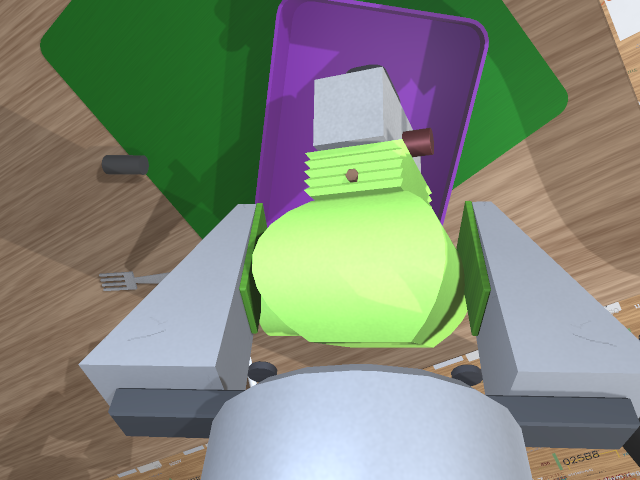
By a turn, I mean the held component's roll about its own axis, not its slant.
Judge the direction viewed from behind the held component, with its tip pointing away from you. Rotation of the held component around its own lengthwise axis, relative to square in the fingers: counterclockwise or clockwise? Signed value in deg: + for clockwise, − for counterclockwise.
-17
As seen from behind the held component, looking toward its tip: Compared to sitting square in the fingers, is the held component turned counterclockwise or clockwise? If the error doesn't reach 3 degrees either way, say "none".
Counterclockwise
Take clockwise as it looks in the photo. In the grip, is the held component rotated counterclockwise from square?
Yes
